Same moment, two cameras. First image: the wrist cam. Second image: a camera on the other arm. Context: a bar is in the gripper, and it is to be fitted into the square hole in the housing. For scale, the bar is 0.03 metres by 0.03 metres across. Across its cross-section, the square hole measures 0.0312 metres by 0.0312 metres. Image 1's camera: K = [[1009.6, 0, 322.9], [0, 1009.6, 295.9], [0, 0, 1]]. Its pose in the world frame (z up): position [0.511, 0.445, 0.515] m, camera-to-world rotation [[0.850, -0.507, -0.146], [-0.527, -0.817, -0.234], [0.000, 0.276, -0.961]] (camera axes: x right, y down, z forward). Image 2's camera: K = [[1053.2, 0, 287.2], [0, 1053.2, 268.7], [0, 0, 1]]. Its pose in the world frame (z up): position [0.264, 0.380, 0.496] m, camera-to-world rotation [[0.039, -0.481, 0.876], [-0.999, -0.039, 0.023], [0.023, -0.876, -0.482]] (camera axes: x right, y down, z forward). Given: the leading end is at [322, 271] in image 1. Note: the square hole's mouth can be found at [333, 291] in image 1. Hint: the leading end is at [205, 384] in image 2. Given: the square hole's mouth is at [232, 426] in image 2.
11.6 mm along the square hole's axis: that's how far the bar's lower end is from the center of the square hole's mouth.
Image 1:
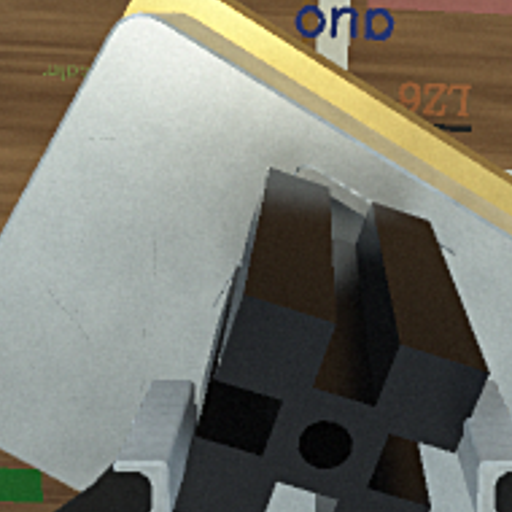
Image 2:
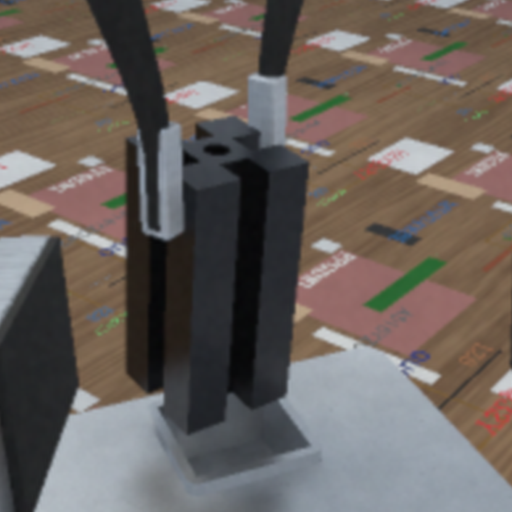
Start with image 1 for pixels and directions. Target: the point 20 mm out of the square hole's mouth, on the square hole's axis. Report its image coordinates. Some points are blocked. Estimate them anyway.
[334, 322]

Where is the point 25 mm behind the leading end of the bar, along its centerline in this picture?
[323, 320]

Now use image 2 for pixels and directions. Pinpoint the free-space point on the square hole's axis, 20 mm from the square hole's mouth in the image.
[232, 362]

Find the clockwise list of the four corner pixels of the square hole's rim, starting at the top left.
[156, 406], [263, 381], [312, 446], [196, 477]

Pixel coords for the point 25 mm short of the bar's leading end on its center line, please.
[209, 302]

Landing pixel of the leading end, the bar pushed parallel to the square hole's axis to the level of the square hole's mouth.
[206, 420]

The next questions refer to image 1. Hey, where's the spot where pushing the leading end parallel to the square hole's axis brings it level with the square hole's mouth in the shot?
[322, 255]

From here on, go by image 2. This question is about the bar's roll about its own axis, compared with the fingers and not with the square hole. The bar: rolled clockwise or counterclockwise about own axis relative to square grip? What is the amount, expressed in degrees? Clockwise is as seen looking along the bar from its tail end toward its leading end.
19° clockwise

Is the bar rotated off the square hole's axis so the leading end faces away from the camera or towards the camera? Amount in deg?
2° away

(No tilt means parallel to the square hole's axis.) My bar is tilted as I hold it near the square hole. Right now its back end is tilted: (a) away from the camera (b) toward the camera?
b

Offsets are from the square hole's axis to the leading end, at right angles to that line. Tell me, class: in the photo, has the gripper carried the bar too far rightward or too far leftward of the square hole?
It has carried it too far leftward.

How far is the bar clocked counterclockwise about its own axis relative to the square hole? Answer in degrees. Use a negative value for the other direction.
13

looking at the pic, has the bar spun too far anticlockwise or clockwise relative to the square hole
anticlockwise

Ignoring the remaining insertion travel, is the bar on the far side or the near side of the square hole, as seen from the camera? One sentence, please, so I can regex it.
It is on the far side.

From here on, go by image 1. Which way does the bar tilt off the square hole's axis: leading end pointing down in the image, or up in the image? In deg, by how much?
4° up

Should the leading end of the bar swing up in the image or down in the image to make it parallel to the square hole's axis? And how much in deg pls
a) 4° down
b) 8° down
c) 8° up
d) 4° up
a

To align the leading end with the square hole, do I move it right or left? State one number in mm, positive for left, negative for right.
-2.1
